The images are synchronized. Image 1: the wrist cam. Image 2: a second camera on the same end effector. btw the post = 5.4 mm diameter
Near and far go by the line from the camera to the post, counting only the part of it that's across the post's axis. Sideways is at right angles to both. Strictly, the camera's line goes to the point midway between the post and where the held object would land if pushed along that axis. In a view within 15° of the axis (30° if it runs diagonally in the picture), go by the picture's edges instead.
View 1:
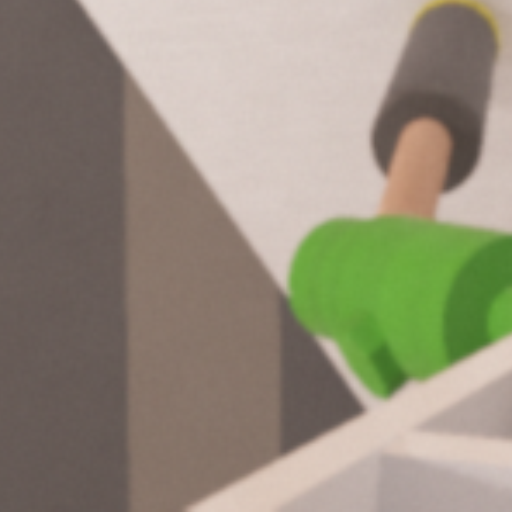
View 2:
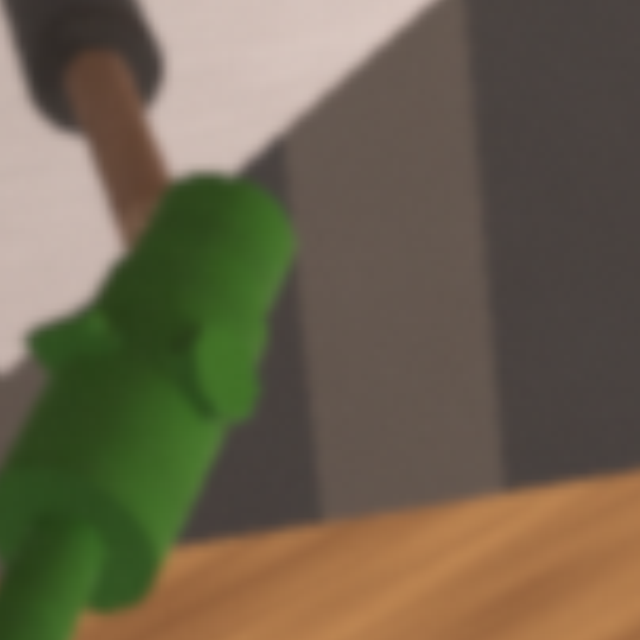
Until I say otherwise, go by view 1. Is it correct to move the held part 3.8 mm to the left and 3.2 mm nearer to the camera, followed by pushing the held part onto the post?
No. That move goes the wrong way. Tilt the held part's back end 24 degrees to the left and 22 degrees further from the camera, pivoting on its leading end. Move the held part 3.8 mm to the right and 3.2 mm nearer to the camera. Then slide it straight on.
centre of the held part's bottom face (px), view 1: x=341, y=277
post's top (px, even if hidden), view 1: x=398, y=241
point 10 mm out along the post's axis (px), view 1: x=387, y=281
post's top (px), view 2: x=157, y=237
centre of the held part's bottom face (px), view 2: x=226, y=226
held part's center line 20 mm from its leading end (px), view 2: x=130, y=416
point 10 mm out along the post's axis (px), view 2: x=181, y=298
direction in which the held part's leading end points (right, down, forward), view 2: [0.39, -0.47, 0.79]
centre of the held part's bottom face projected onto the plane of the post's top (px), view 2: x=216, y=204
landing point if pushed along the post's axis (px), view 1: x=347, y=262
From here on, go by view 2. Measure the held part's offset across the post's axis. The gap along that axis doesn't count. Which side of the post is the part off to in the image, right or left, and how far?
Right, 4.9 mm
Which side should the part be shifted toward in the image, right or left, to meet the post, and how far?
Left, 4.9 mm
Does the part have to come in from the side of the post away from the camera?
No
